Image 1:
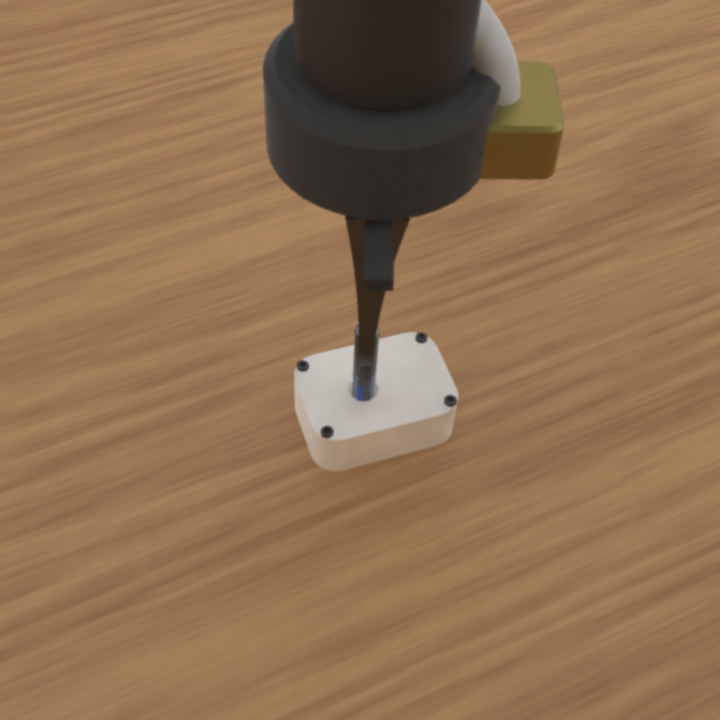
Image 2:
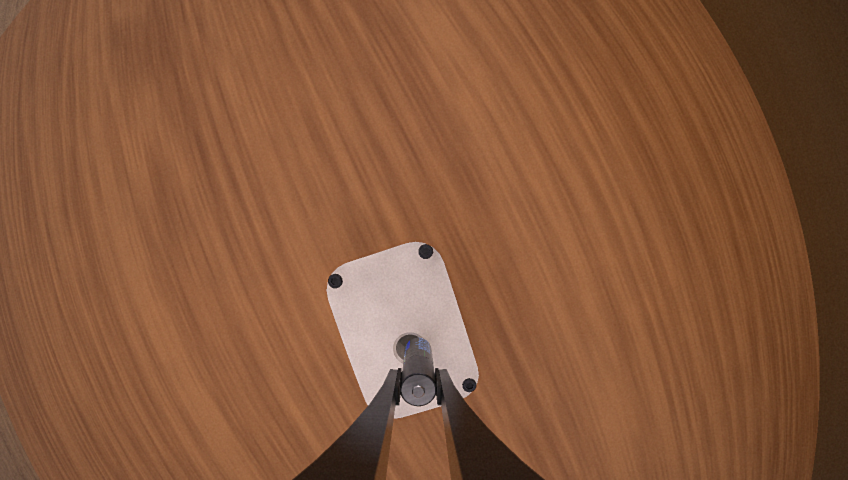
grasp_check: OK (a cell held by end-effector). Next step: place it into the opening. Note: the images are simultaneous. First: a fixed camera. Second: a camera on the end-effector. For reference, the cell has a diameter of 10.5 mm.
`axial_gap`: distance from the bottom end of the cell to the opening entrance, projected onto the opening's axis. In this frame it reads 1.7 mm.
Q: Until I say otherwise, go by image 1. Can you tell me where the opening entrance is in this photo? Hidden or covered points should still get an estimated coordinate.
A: [363, 388]
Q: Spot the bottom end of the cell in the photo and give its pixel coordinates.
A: [363, 392]
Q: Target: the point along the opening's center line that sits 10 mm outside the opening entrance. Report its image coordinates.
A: [364, 375]
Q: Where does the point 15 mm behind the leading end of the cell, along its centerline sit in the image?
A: [364, 372]
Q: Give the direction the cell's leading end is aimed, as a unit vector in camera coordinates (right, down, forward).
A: [-0.03, 0.61, 0.79]
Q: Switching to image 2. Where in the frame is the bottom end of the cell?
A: [418, 350]
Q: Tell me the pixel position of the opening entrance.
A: [410, 349]
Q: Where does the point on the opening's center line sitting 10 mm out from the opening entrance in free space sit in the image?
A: [409, 355]
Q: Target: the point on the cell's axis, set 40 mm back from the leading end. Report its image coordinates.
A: [418, 385]
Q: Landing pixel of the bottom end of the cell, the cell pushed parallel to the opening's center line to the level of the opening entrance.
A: [418, 349]
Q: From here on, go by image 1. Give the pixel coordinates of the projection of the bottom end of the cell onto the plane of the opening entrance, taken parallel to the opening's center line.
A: [363, 394]
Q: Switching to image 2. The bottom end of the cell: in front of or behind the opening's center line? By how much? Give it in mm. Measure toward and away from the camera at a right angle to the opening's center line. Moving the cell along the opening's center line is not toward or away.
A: in front, 0.1 mm
